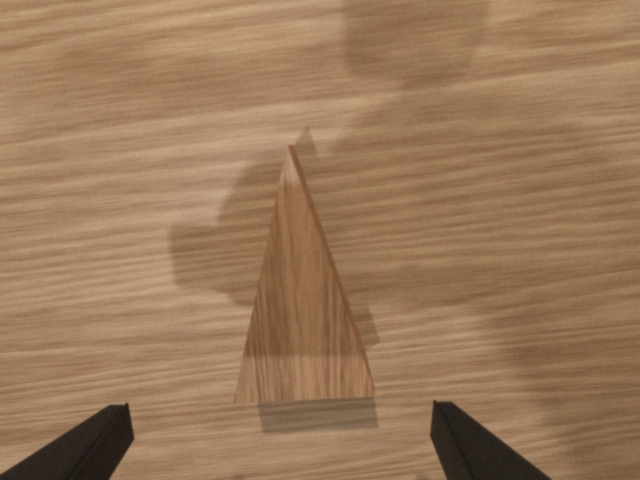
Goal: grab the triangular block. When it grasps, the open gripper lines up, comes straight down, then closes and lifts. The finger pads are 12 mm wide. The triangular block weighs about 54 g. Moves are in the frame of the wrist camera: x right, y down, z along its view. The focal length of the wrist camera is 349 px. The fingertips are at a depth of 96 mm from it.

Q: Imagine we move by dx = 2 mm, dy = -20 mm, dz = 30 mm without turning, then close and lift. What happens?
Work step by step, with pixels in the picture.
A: Open fingertips: (184, 322) and (411, 320)
Their height above the table: 36 mm
Way in: clear.
Between the pads: nothing. They close 4 mm short of it.
Answer: The fingers miss it, and close on air.

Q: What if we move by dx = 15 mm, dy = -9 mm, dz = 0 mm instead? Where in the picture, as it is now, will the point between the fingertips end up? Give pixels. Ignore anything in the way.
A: (336, 387)

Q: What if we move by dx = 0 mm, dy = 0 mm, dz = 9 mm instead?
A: (285, 403)

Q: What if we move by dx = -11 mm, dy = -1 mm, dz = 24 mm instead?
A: (256, 380)

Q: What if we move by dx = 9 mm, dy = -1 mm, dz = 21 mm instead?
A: (314, 385)

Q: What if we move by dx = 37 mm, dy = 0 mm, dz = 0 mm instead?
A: (415, 419)

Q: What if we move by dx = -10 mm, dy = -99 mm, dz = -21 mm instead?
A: (227, 8)

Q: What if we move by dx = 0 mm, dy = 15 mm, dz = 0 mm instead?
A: (282, 472)
